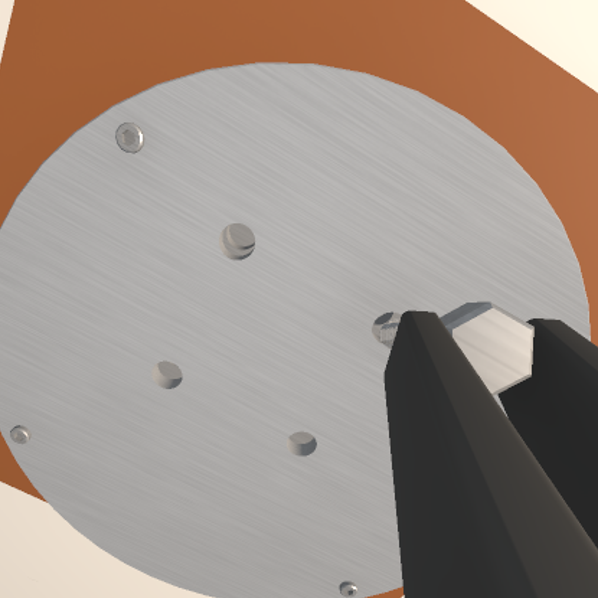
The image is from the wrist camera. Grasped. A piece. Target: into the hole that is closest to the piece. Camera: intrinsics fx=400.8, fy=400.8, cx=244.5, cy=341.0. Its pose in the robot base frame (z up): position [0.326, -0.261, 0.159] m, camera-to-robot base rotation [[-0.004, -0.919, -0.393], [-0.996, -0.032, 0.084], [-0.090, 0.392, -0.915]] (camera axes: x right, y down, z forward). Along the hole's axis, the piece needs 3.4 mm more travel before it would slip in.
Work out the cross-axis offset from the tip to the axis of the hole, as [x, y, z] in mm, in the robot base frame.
[0.2, 0.4, 0.0]
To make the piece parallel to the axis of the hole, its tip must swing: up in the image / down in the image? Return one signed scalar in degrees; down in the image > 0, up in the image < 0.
-19
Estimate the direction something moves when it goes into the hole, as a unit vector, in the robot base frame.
[0.00, 0.00, -1.00]
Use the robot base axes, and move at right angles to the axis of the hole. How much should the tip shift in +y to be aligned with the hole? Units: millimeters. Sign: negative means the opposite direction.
0
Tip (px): (394, 334)
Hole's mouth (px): (389, 328)
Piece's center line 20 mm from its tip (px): (423, 339)
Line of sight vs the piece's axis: 17 degrees
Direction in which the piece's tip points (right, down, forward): [0.07, -0.07, 0.99]
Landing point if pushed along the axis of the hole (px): (391, 329)
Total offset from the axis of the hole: 0 mm
